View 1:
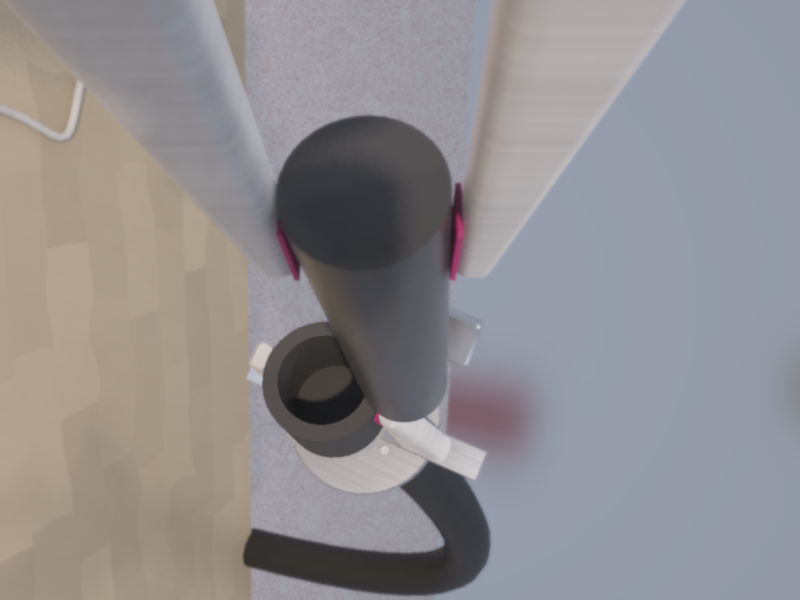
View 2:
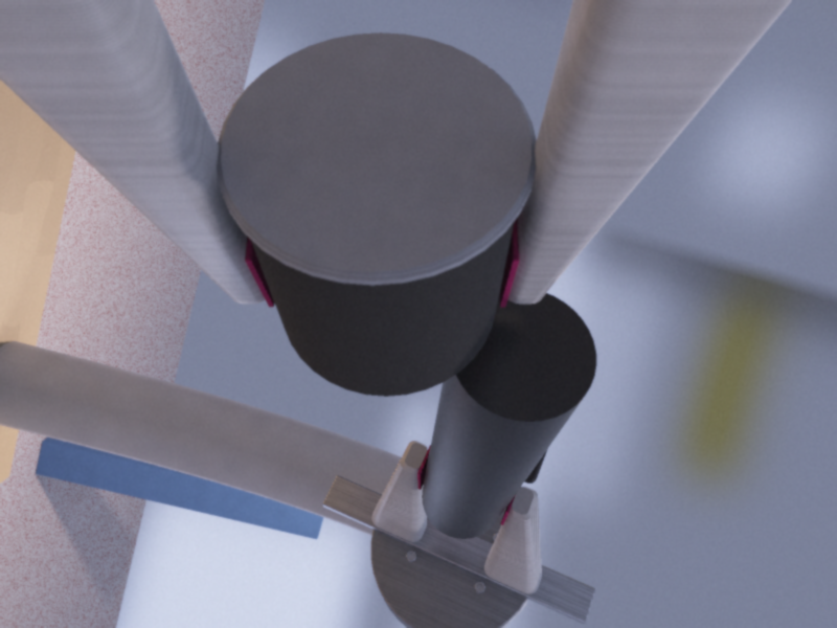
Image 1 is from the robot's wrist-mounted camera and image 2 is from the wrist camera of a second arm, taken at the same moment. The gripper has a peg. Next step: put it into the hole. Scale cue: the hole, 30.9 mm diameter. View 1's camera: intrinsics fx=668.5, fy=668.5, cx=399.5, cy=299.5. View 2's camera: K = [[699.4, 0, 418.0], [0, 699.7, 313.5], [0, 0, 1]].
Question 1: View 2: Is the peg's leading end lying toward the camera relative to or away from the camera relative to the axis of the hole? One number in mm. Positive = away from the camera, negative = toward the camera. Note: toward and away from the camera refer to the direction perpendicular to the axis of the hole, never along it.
-6.6

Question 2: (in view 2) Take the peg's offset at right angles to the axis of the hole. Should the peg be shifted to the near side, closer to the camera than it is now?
No

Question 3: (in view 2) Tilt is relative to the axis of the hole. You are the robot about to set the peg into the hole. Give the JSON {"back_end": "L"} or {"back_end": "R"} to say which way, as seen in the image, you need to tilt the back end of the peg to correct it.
{"back_end": "R"}

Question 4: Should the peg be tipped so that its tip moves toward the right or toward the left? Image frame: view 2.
Its tip should move toward the left.

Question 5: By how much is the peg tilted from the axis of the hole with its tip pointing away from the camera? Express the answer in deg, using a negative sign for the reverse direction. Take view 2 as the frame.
-1

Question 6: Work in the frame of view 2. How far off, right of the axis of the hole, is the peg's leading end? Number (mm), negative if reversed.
26.7
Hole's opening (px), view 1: (323, 379)
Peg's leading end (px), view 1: (404, 380)
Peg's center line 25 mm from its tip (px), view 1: (399, 359)
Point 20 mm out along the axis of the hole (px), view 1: (315, 363)
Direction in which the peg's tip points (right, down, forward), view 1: [0.06, 0.36, 0.93]
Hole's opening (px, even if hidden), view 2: (388, 295)
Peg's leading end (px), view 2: (523, 351)
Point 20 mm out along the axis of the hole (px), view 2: (392, 341)
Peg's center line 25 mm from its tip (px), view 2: (504, 397)
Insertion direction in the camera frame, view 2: [0.00, -0.47, -0.88]
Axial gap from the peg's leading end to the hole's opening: 4.5 mm
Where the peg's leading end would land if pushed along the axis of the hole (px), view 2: (526, 340)
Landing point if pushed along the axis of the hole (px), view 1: (404, 383)

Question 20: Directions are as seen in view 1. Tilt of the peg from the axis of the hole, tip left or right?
Right

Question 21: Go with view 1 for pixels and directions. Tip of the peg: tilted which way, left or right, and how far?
2° to the right
